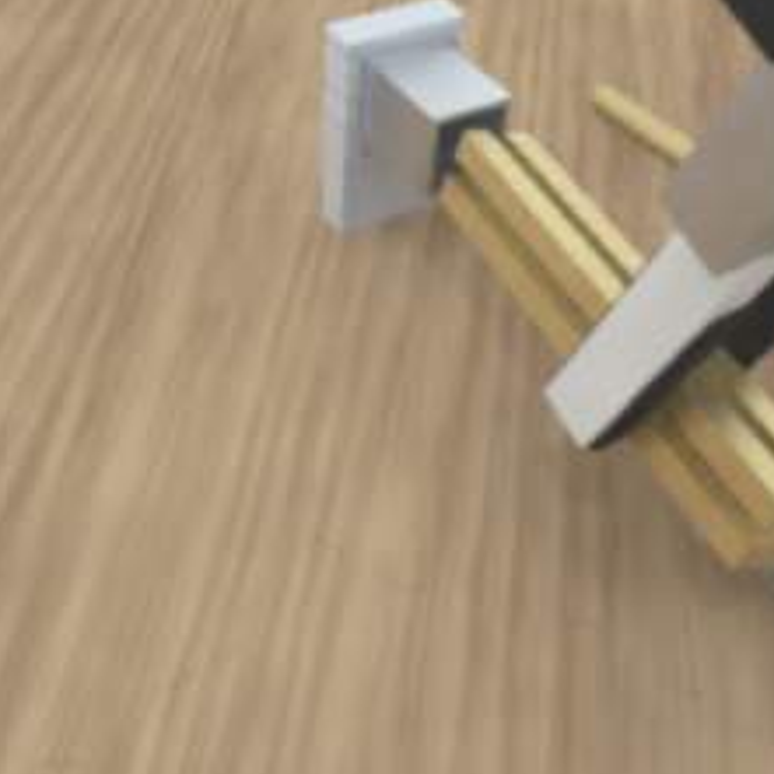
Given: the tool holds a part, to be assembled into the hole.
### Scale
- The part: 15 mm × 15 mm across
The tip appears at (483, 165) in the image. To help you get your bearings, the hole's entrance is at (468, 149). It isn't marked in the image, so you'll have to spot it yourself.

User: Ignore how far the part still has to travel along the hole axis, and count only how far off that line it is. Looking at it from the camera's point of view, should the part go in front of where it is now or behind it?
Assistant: front
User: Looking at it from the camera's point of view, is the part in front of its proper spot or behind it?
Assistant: behind
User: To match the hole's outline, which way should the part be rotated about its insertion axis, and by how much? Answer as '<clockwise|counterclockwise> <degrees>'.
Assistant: counterclockwise 14
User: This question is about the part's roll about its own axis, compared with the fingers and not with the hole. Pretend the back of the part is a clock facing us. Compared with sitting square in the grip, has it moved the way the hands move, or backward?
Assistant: It has moved the way the hands move, 14°.
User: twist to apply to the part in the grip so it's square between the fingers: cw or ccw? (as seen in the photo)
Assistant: ccw
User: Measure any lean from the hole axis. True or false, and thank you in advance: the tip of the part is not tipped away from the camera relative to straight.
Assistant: False
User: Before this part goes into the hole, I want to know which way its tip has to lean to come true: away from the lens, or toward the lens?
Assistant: Toward the lens
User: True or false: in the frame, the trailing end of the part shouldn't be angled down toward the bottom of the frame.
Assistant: True
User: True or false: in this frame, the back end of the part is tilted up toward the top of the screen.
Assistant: False
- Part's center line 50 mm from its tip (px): (622, 330)
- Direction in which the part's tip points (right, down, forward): [-0.42, -0.70, 0.58]
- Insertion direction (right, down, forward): [-0.52, -0.64, 0.56]
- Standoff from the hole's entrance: 3.6 mm
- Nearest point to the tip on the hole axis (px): (479, 158)
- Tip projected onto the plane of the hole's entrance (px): (472, 156)
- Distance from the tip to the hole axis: 2.4 mm
